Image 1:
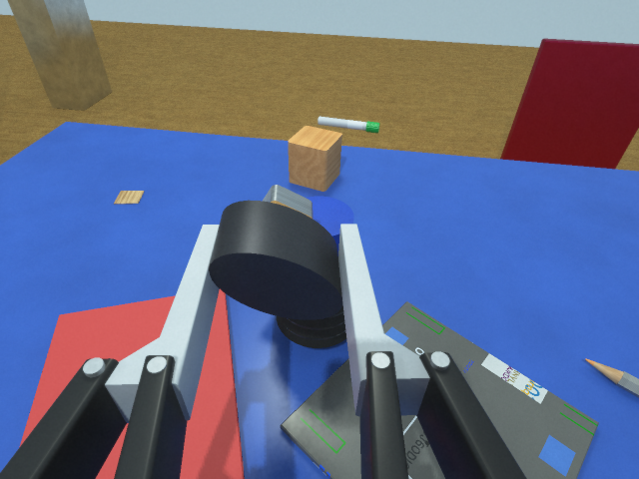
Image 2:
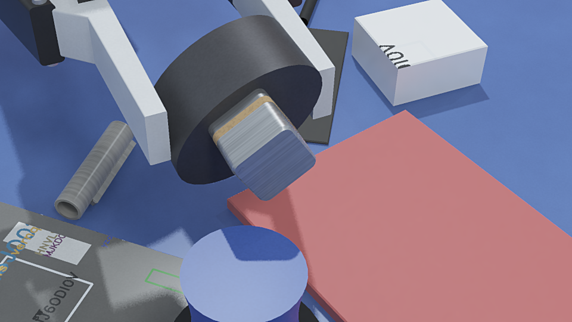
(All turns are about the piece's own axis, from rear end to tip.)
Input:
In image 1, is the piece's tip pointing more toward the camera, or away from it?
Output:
away
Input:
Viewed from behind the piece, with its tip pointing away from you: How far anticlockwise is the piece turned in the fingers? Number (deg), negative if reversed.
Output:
-31
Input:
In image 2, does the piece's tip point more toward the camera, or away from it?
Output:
toward
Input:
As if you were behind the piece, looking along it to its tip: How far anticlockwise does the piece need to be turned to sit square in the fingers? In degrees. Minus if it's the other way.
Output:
31
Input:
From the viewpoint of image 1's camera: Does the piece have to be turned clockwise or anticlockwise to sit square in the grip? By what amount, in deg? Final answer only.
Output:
31 deg anticlockwise
